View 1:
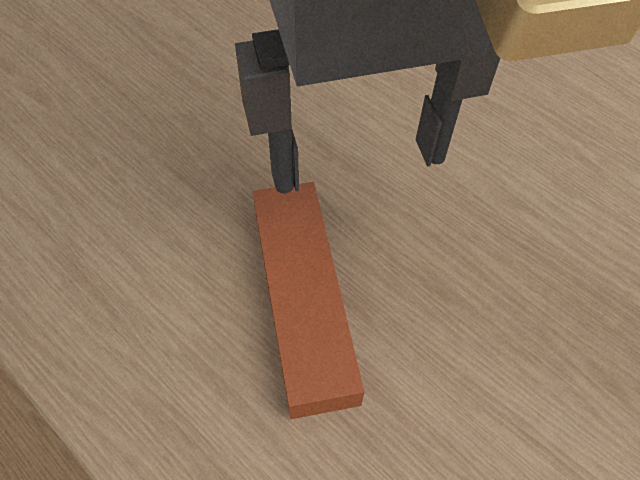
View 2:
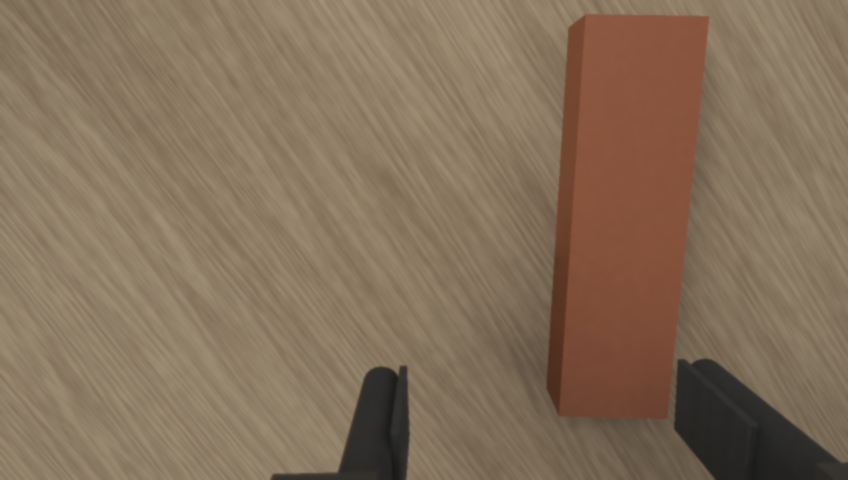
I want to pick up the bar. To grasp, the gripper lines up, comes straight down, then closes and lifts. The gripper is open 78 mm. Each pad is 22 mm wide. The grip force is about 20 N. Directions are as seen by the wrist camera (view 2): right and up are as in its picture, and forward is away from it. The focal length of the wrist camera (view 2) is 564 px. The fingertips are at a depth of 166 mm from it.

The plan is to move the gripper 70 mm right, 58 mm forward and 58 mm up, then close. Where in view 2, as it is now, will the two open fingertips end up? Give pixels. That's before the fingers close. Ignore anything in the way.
(587, 213) and (785, 207)

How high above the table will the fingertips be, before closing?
14 mm

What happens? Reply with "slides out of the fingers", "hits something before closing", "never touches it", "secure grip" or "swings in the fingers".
hits something before closing
